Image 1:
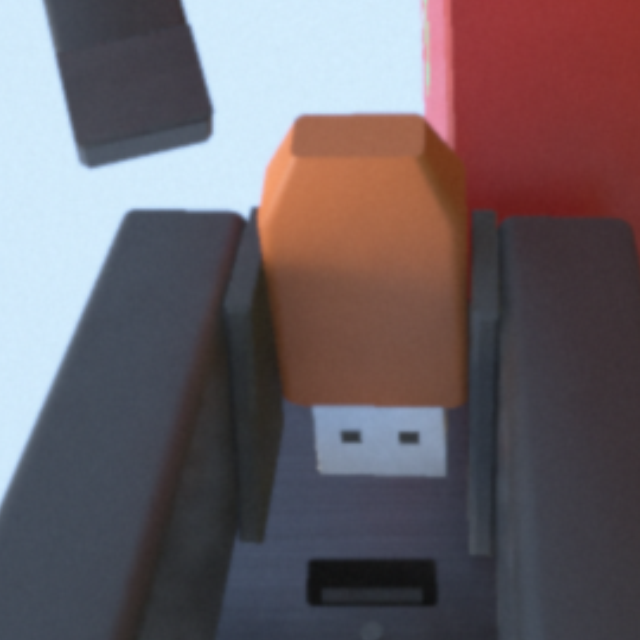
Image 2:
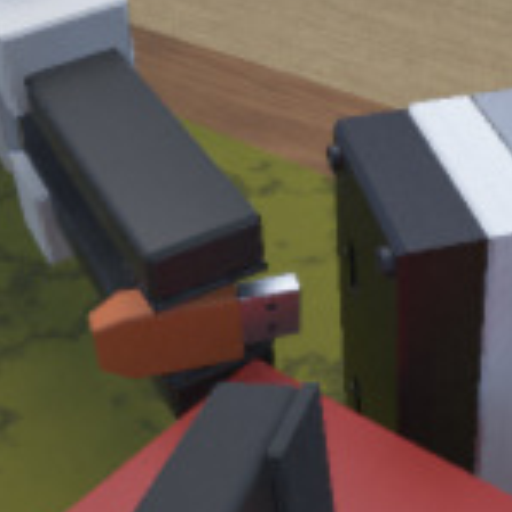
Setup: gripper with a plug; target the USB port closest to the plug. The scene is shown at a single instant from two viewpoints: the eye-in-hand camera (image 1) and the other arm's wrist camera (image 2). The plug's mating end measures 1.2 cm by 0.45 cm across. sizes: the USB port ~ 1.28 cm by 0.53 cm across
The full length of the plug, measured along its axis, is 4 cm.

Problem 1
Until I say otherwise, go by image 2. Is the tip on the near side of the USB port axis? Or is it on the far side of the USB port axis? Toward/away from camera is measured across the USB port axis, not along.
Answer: near side

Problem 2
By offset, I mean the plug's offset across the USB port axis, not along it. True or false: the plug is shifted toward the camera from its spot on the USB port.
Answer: True

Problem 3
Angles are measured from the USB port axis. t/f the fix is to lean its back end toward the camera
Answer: false

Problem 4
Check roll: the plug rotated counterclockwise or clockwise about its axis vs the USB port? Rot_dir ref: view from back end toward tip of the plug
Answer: clockwise

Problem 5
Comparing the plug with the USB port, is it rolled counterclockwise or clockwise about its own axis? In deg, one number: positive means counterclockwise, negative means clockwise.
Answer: -3
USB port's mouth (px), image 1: (371, 582)
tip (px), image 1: (384, 457)
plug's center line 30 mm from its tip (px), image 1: (365, 225)
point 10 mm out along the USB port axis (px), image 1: (368, 521)
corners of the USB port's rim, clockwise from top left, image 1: (306, 558), (436, 558), (439, 606), (305, 606)
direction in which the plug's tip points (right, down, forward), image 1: [0.10, 0.78, 0.61]
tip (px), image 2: (298, 303)
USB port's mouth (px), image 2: (353, 268)
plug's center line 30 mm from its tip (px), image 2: (145, 332)
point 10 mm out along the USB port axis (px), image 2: (303, 277)
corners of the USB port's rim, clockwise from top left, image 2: (348, 235), (355, 250), (357, 301), (350, 285)
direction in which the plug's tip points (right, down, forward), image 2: [0.93, -0.18, 0.31]
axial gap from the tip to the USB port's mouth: 12 mm
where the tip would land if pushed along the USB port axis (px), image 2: (360, 291)
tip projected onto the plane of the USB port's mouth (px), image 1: (387, 533)

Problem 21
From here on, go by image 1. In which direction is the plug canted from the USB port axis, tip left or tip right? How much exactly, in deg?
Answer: right, 1°

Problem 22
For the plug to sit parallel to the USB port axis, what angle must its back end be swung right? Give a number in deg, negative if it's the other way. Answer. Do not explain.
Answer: 1
